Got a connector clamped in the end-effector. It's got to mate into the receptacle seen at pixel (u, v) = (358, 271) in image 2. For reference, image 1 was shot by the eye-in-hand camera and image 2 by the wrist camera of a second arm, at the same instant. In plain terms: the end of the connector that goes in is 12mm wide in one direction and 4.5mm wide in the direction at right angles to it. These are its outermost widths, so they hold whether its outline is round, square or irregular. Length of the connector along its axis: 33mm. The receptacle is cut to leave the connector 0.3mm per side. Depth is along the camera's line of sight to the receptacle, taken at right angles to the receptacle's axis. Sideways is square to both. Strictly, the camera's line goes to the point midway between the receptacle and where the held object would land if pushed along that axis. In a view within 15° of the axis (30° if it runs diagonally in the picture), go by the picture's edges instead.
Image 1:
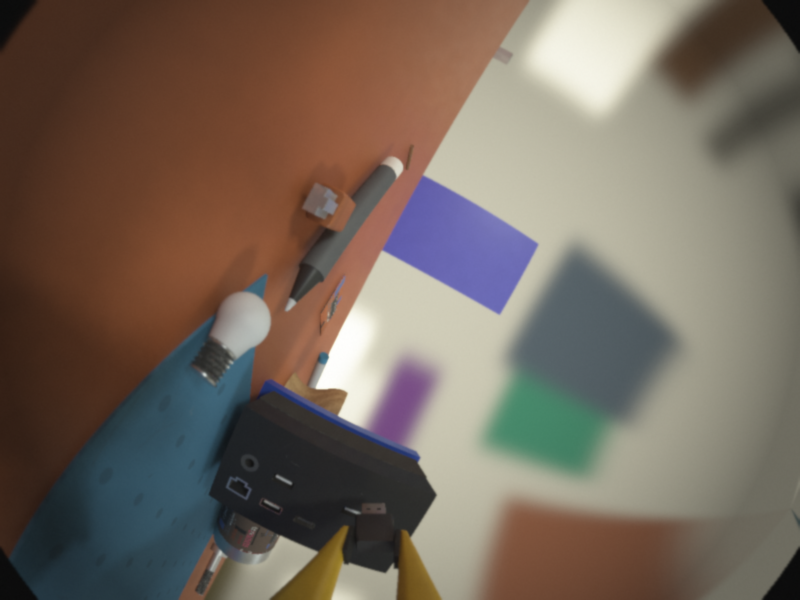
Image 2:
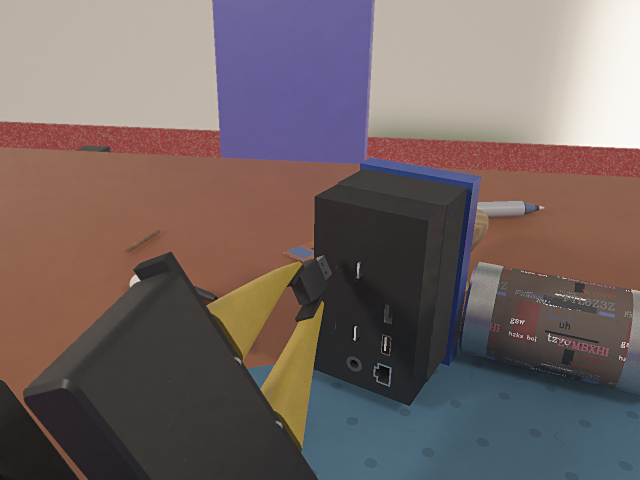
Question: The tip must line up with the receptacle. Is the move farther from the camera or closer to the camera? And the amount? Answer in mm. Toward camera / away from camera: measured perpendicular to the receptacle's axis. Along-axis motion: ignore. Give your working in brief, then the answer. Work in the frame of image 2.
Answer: Image 2: tip at (325, 265), receptacle at (358, 271)
Image 1: tip at (373, 506), receptacle at (352, 513)
Let g be the gap along the axis, d the offset away from image 2's camera, and s the offset downward in image 2
s ≈ -14.9 mm
In image 2 it looks 12.3 mm out along the axis: 0.6 g + 0.8 d + 0.03 s = 12.3
In image 1 it looks -3.9 mm out along the axis: 0.52 g - 0.79 d + 0.32 s = -3.9
Solving: g = 12.1 mm, d = 6.9 mm
Answer: closer, 6.9 mm
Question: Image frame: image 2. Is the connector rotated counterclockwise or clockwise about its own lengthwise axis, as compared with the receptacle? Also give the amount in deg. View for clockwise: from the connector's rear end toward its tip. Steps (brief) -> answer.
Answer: Across its tip, its midline runs from (320, 256) to (329, 274)
Matched to the receptacle, that would run from (325, 255) to (324, 274)
So it's rolled about 27° counterclockwise
Answer: counterclockwise, 27 deg
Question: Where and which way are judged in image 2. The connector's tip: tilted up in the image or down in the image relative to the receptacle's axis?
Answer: up
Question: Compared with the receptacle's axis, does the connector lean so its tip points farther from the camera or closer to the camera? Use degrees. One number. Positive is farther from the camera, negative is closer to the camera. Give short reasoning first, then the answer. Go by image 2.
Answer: If it were straight, the connector would be seen about 39° from end-on
It's seen about 34° from end-on
Its rear end leans 39 - 34 = 5° closer to the camera, so its tip points farther from the camera
Answer: 5
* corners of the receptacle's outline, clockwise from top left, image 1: (343, 505), (364, 513), (360, 519), (340, 512)
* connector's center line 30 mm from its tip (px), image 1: (375, 542)
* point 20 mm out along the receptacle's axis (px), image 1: (352, 531)
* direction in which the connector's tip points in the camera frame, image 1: [-0.11, 0.07, 0.99]
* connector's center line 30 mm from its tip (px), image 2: (302, 288)
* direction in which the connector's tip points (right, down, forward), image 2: [0.41, -0.36, 0.83]
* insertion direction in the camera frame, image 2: [0.52, -0.34, 0.78]
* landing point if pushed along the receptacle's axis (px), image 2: (335, 257)
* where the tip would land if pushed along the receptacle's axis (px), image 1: (371, 496)
